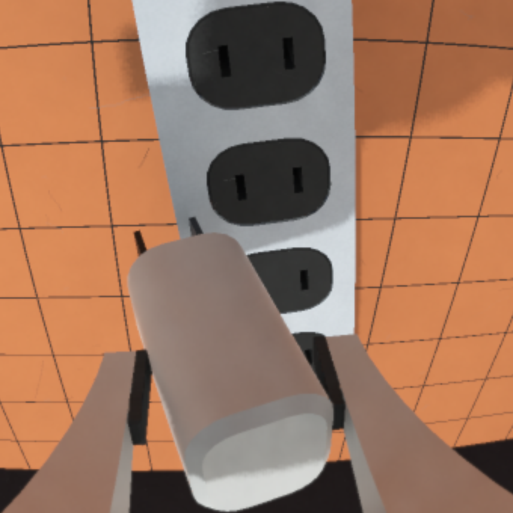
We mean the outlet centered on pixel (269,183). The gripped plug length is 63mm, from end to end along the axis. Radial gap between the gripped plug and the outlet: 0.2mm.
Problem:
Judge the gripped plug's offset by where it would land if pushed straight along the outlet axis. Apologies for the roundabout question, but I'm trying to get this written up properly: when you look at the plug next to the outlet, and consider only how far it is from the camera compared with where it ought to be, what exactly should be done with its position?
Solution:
Move it closer to the camera
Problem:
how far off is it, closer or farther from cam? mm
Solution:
farther, 9.3 mm
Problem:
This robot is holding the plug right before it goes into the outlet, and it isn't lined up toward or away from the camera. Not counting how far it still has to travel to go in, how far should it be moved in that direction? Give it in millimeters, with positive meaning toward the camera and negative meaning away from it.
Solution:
+9.3 mm
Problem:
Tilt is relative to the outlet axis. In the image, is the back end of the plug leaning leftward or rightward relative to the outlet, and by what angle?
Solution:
Rightward, 15°
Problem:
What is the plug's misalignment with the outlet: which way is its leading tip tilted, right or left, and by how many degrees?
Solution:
Left, 15 degrees
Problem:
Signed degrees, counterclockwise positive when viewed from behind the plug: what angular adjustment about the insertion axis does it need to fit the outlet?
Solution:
+3
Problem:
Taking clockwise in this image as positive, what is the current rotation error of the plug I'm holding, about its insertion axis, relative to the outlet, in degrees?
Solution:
+3°
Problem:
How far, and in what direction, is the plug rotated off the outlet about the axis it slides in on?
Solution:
3 degrees clockwise
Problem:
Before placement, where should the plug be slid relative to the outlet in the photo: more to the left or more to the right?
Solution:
It should be slid more to the right.
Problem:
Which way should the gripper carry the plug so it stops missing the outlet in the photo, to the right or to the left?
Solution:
It should carry it to the right.
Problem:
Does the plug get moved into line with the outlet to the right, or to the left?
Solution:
right
